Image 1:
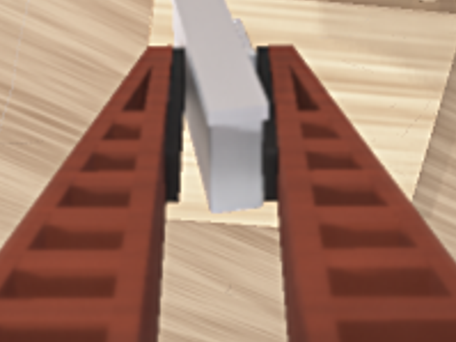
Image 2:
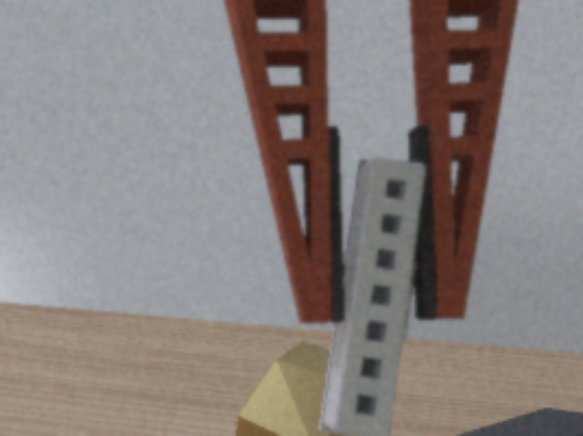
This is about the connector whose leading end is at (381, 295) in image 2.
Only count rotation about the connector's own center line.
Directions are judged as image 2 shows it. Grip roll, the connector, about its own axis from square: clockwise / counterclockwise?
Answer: Clockwise
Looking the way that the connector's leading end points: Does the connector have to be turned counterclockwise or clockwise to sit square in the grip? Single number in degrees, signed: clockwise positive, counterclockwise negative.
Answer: 10.3
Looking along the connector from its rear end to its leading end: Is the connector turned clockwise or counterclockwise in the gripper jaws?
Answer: Counterclockwise
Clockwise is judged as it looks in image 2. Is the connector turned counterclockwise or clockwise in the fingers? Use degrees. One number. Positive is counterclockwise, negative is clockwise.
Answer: -10.3
